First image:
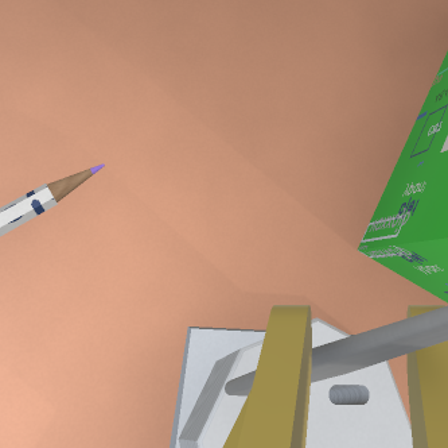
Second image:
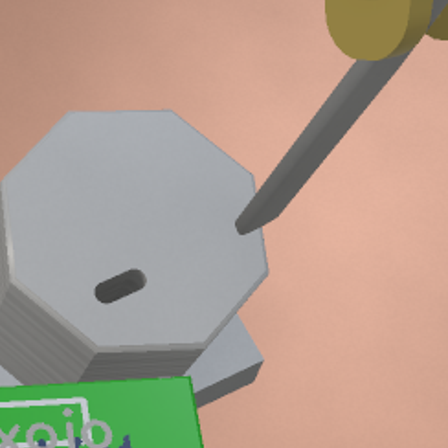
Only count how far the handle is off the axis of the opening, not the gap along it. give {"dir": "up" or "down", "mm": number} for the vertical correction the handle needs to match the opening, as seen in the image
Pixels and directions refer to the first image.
{"dir": "down", "mm": 4.6}
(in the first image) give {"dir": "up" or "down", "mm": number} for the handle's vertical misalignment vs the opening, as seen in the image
{"dir": "up", "mm": 4.6}
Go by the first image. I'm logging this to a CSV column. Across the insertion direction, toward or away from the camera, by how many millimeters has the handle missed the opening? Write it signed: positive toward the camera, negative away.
25.9
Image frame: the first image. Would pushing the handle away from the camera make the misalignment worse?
No
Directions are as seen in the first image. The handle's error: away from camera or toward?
Toward the camera.
